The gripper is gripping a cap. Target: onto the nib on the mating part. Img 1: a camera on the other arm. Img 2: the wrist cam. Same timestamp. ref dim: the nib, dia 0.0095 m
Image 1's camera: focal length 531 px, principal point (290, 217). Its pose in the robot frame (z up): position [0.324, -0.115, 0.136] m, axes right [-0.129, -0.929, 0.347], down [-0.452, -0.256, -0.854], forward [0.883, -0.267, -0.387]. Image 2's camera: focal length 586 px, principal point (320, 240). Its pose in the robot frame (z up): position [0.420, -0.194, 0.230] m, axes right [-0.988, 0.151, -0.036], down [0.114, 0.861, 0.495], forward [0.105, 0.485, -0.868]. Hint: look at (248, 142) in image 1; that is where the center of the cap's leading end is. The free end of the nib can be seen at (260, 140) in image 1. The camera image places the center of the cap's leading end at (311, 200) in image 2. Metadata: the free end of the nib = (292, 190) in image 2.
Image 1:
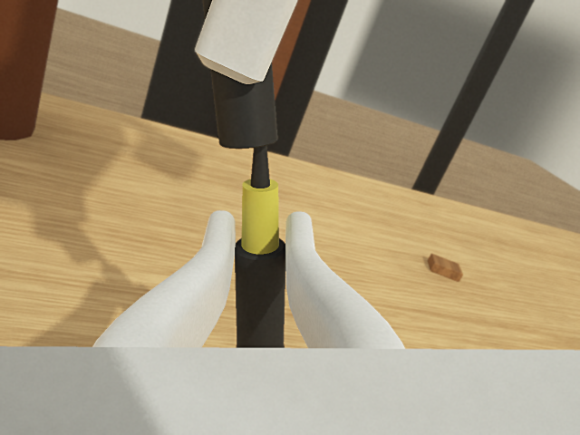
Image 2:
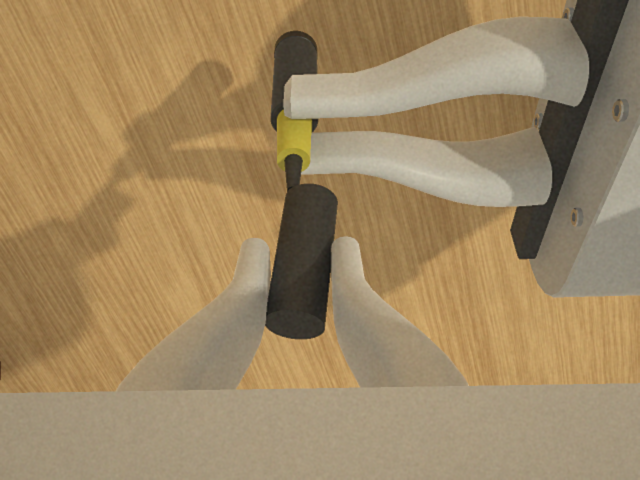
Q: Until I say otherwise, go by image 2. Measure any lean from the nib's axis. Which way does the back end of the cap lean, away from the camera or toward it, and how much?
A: Away from the camera, 6 degrees.

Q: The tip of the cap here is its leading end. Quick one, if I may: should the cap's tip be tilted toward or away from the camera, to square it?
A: Away

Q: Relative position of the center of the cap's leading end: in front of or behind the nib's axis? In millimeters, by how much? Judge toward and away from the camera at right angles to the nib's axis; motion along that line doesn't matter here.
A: 2.1 mm behind

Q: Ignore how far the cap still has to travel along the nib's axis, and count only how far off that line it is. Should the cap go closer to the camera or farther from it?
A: Closer

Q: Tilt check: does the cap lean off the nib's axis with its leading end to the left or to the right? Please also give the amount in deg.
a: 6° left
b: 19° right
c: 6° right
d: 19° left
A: c

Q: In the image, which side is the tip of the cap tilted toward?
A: Right
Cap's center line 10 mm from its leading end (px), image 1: (244, 96)
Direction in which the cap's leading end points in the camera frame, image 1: [0.07, 0.94, 0.35]
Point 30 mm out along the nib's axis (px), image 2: (290, 290)
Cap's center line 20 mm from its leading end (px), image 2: (302, 268)
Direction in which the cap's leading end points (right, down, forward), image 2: [0.10, -0.81, 0.58]
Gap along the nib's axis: 1.1 mm
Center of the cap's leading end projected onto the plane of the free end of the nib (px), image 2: (311, 197)
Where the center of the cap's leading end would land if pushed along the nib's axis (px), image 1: (248, 146)

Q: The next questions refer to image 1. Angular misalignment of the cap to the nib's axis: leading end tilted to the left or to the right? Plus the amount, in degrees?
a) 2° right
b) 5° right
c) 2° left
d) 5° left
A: b

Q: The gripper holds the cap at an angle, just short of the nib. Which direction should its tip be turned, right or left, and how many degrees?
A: Left, 5 degrees
